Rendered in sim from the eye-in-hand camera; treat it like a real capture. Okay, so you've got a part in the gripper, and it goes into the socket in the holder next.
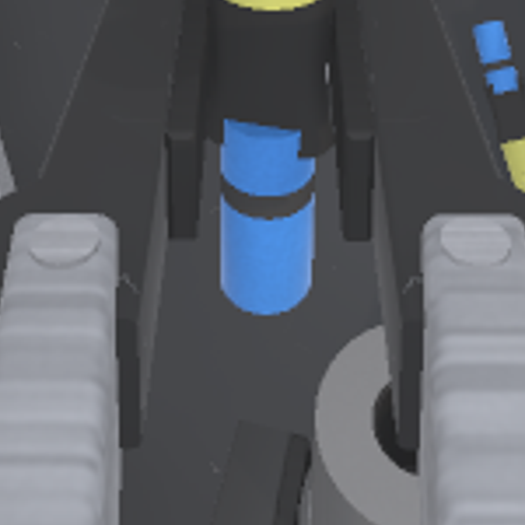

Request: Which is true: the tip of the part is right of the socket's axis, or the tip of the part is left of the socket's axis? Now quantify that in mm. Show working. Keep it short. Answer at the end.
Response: Leading end at [265, 279], socket at [425, 422]
Gap along the axis ≈ 24.8 mm
Pushed straight in, it lands at [264, 418]
Its miss has a component of 160.5 px left
Scale that way ≈ 8.7 px/mm
Offset = 160.5 / 8.7 = 18.4 mm
Final answer: Left, 18.4 mm
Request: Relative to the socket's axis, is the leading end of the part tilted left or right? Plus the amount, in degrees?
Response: Right, 1 degree
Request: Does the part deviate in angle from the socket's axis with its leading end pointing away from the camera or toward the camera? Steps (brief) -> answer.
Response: If it were straight, the part would be seen about 36° from end-on
It's seen about 46° from end-on
Its tail end leans 46 - 36 = 10° away from the camera, so its leading end points toward the camera
Final answer: Toward
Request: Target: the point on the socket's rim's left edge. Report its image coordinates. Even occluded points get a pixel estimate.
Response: [377, 416]
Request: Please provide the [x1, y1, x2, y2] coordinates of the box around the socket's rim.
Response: [377, 376, 473, 472]
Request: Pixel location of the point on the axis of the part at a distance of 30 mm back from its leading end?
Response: [269, 35]
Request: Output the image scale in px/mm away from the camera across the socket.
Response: 8.7
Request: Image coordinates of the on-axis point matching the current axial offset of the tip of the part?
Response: [441, 283]
